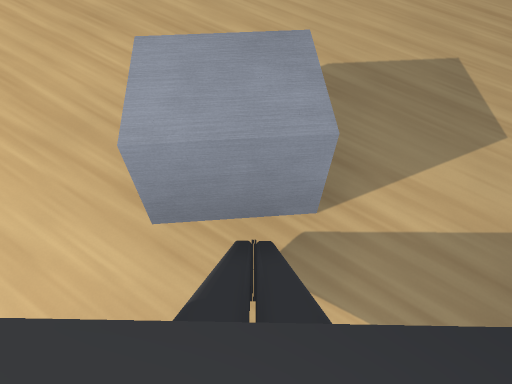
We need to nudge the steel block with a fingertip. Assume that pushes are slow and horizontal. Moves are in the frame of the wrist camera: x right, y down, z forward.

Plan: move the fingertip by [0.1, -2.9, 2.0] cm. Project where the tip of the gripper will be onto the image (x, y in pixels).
[257, 183]

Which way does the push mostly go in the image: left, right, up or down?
up

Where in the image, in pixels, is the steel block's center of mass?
[229, 128]

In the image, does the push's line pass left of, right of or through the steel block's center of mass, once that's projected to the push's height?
Right of it

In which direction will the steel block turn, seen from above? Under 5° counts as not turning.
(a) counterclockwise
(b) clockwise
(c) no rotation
a

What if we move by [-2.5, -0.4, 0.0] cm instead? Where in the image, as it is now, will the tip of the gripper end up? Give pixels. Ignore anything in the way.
[191, 246]

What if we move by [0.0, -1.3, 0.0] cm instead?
[253, 224]
